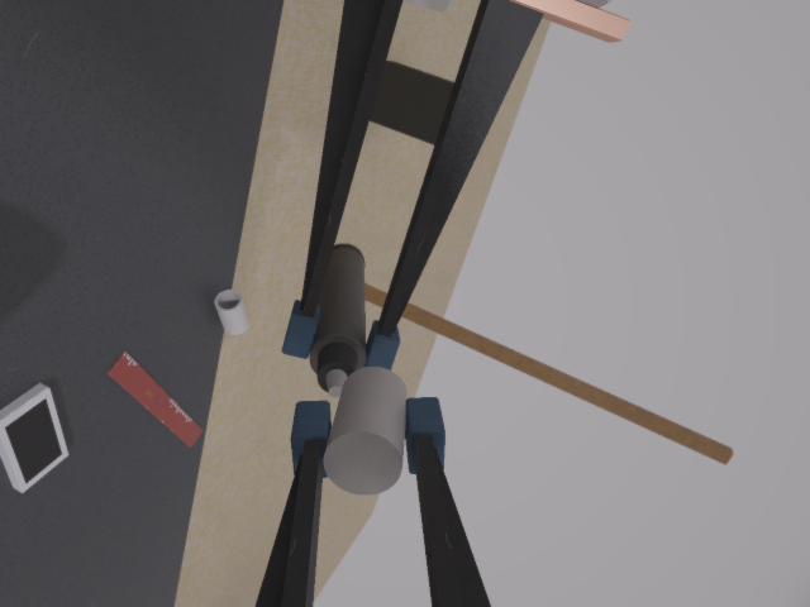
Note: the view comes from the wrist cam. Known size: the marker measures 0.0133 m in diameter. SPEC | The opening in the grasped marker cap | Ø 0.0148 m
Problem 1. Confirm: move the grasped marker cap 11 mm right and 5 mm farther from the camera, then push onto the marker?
Not yet. That move goes the wrong way. Tilt the grasped marker cap's rear end 7 degrees right, pivoting on its leading end. Move the grasped marker cap 11 mm left and 5 mm farther from the camera. Then slide it straight on.
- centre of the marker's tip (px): [335, 392]
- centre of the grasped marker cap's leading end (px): [374, 394]
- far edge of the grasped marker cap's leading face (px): [374, 422]
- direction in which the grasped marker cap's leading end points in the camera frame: [0.06, -0.41, 0.91]
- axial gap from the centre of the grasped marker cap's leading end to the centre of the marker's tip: 9 mm
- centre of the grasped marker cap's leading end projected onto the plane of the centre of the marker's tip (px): [374, 377]
